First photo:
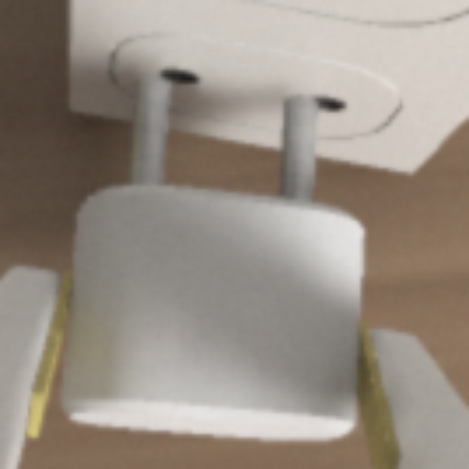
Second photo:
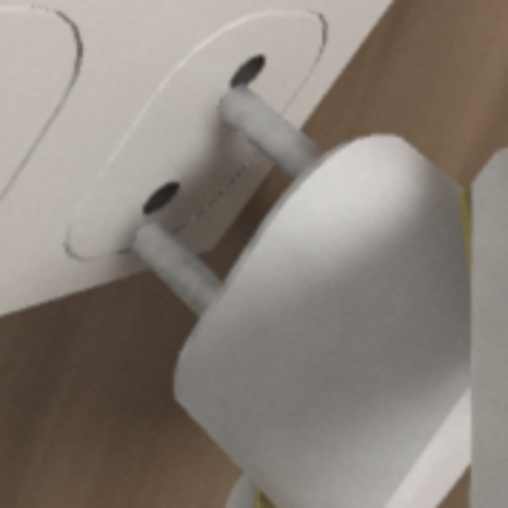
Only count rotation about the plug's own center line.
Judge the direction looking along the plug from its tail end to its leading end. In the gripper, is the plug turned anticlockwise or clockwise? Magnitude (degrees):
5° clockwise
